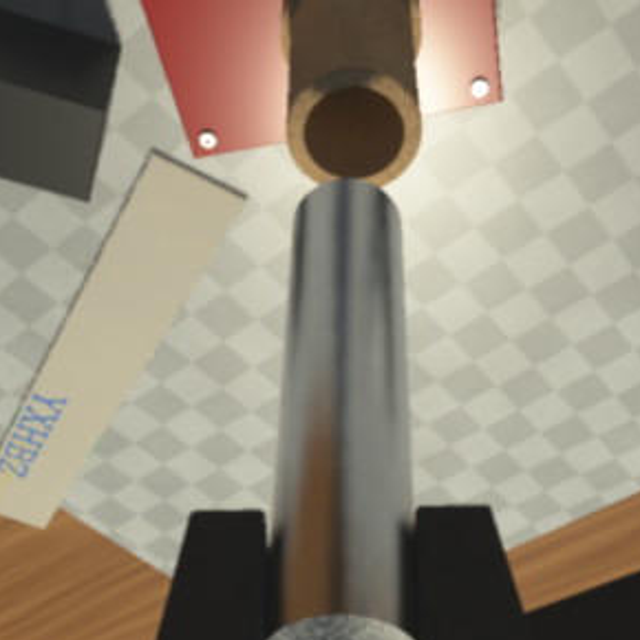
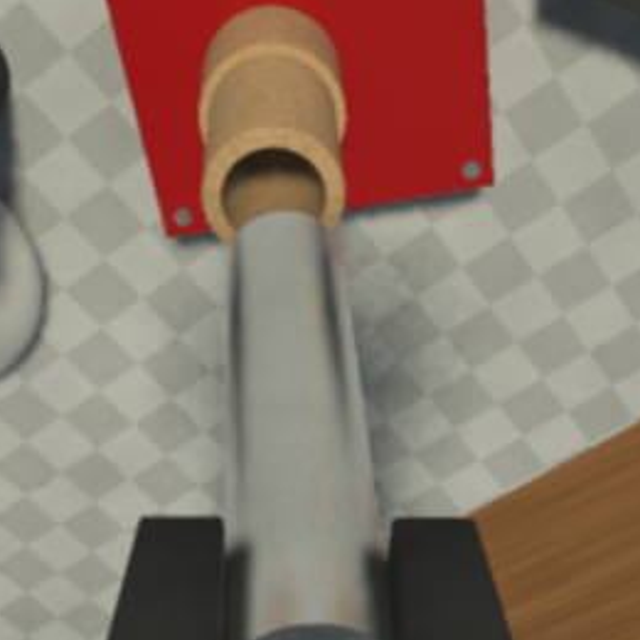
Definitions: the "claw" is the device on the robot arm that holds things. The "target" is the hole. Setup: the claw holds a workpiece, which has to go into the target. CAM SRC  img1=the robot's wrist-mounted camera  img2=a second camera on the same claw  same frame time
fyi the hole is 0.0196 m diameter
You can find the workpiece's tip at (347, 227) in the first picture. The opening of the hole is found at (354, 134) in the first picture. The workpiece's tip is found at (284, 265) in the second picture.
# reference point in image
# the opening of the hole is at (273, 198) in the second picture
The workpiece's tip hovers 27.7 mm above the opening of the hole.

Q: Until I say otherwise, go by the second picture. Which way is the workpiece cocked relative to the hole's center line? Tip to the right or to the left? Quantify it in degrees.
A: Left, 1°
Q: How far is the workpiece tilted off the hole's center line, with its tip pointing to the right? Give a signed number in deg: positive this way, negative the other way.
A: -1
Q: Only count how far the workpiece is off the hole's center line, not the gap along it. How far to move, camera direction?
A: 1.2 mm away from the camera.
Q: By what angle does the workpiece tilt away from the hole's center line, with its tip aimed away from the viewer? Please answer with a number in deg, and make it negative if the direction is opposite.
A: -1
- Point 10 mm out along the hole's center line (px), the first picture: (354, 164)
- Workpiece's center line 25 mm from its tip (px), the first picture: (345, 317)
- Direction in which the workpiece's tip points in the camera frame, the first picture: [0.02, -0.77, 0.64]
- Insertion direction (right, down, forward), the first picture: [0.00, -0.78, 0.62]
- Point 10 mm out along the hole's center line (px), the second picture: (273, 223)
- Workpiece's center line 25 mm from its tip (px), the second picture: (290, 349)
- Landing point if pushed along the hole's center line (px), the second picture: (282, 191)
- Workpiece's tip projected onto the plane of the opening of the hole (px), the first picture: (345, 141)
